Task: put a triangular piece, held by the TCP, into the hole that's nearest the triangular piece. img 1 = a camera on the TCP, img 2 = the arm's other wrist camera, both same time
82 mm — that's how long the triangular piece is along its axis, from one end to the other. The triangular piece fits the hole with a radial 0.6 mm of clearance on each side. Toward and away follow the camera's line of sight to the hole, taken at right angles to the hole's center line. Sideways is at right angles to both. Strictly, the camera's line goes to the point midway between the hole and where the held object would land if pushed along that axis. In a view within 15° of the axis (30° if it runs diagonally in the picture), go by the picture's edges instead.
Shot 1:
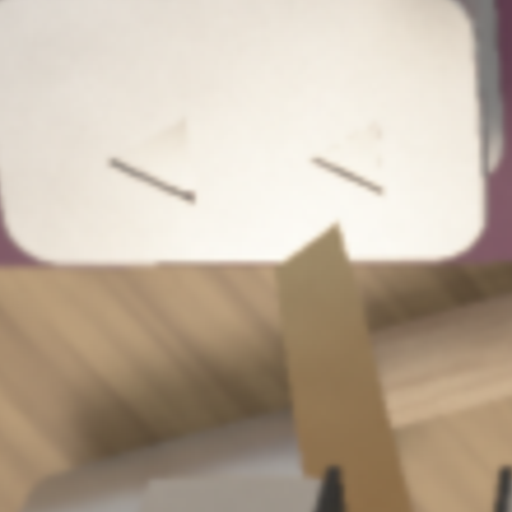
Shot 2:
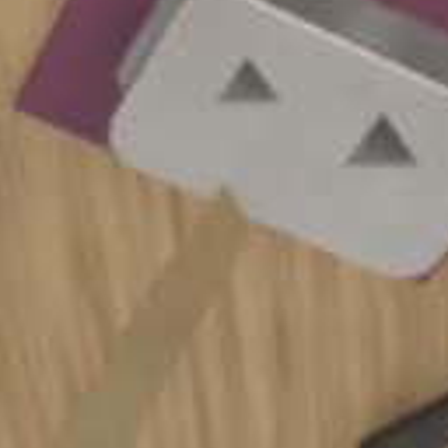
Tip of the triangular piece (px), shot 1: (319, 258)
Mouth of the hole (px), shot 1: (356, 160)
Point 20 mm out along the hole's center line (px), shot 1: (320, 249)
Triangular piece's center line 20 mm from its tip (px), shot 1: (335, 339)
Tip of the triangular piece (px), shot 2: (225, 208)
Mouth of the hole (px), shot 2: (248, 88)
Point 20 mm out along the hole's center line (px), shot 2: (247, 166)
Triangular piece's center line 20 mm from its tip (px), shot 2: (167, 301)
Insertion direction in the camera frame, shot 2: [0.05, -0.47, 0.88]
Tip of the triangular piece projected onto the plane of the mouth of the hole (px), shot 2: (229, 98)
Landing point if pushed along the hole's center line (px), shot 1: (367, 137)
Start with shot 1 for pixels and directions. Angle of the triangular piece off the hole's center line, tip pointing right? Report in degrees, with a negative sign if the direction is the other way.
-14
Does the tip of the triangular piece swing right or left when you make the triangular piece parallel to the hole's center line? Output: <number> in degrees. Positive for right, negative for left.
14
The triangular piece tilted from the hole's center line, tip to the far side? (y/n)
Yes
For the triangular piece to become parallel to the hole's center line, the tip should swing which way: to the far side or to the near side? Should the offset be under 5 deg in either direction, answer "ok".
Near side
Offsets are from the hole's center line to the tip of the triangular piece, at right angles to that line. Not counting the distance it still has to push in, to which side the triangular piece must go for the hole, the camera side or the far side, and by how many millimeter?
To the far side, 3.9 mm.
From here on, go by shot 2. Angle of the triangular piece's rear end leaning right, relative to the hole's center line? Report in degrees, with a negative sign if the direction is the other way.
-21
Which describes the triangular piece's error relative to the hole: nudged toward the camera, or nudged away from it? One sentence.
It's nudged away from the camera.
